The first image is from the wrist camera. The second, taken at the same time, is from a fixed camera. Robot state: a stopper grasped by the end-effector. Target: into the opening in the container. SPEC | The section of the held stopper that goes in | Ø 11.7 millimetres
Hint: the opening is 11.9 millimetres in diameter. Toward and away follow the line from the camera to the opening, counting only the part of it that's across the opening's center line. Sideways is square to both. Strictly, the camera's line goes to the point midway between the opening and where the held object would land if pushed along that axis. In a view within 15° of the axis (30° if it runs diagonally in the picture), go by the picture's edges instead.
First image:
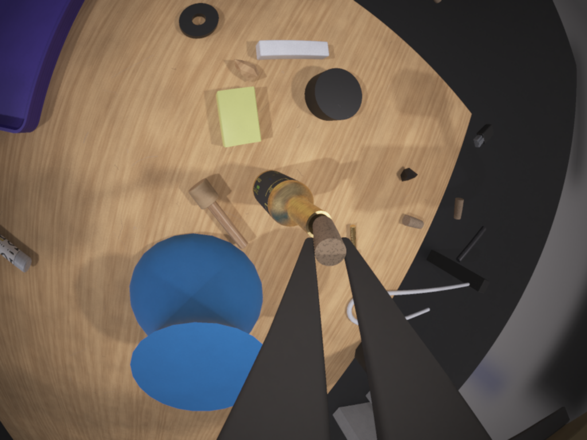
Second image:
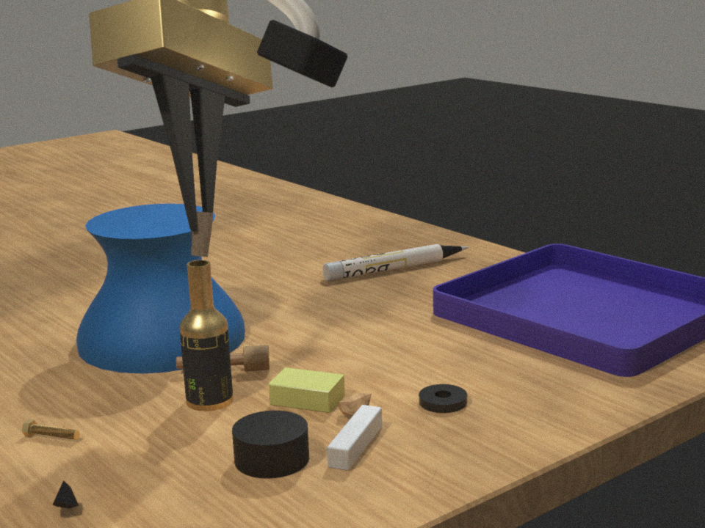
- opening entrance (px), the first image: (319, 224)
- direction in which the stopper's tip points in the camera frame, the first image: [0.00, -0.36, 0.93]
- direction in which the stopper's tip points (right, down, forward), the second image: [-0.09, 1.00, -0.01]
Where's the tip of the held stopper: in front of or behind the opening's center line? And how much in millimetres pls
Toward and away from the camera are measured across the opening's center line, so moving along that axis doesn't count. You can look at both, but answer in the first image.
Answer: in front, 0.8 mm
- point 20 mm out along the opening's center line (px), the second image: (196, 232)
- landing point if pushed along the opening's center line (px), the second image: (200, 263)
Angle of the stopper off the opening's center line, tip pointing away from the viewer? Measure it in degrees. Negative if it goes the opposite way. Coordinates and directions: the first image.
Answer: 14.2
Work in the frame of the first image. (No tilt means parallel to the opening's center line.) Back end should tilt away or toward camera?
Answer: away
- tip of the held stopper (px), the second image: (199, 256)
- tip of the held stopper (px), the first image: (323, 225)
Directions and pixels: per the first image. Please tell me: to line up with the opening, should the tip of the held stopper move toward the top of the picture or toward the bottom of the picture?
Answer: down
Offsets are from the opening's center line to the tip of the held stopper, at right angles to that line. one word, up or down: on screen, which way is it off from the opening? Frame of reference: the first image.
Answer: up
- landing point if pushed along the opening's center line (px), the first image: (319, 222)
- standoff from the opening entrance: 4.8 mm
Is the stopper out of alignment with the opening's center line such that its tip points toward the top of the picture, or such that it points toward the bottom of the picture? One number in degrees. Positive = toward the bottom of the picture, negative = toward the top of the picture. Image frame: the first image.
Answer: -14.1
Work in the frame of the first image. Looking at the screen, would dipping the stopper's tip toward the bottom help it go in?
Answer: Yes
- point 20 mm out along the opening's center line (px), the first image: (338, 239)
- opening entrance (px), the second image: (198, 263)
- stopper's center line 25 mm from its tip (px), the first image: (329, 249)
